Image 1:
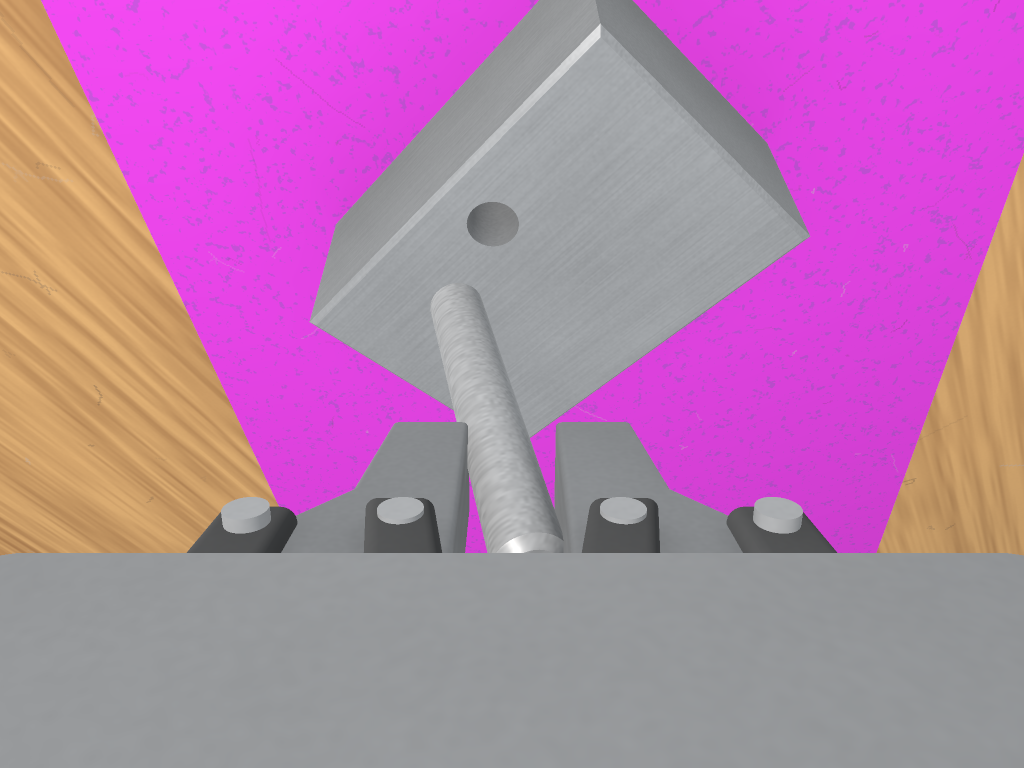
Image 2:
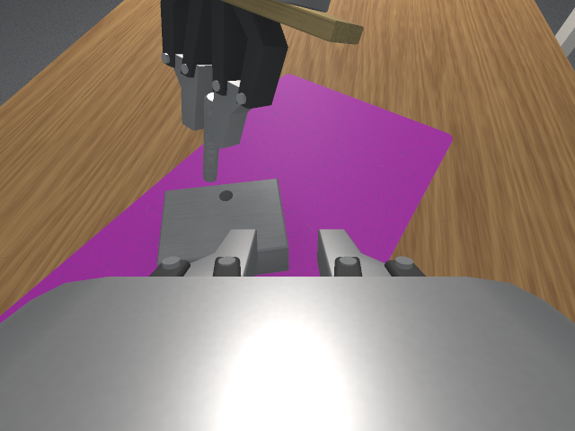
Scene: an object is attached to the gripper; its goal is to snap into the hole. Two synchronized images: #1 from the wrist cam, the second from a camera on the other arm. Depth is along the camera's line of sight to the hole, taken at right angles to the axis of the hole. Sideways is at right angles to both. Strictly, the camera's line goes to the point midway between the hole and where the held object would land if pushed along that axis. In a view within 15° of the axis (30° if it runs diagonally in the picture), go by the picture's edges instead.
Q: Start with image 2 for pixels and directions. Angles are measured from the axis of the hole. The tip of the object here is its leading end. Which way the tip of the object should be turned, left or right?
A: It should be turned to the right.
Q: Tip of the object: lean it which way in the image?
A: Right
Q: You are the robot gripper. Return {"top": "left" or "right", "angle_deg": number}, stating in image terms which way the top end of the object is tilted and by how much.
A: {"top": "right", "angle_deg": 13}
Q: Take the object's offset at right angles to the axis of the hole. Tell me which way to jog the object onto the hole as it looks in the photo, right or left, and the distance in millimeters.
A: Right, 6.8 millimeters
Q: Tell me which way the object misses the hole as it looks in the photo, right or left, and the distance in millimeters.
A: Left, 6.8 millimeters
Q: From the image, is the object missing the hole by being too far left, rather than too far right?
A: Yes
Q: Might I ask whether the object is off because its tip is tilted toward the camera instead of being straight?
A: No
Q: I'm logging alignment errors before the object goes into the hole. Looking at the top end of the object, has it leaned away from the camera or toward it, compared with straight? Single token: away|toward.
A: toward
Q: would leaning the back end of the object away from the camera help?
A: yes
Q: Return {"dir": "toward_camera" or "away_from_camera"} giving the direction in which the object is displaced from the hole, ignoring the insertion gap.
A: {"dir": "away_from_camera"}
